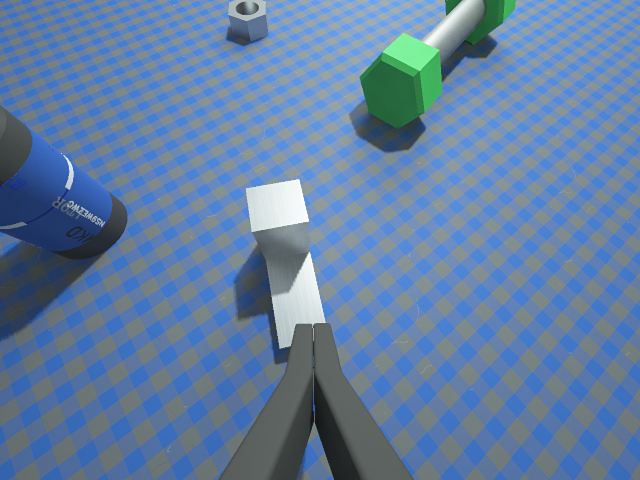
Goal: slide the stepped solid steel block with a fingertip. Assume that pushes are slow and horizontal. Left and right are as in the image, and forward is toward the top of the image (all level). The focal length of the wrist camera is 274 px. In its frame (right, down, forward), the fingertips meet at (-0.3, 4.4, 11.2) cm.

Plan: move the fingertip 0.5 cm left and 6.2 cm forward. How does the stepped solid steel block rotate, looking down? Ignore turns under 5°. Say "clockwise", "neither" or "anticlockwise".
anticlockwise

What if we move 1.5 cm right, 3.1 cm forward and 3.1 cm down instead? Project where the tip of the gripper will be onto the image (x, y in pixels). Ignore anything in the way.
(340, 288)

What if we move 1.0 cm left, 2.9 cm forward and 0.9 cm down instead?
(293, 281)

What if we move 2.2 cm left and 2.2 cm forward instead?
(263, 293)

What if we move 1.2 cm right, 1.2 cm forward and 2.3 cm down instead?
(337, 322)

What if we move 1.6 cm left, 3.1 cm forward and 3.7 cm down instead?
(286, 290)

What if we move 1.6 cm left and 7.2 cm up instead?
(213, 334)

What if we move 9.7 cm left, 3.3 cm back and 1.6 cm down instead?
(75, 435)

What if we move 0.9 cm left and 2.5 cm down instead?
(296, 348)
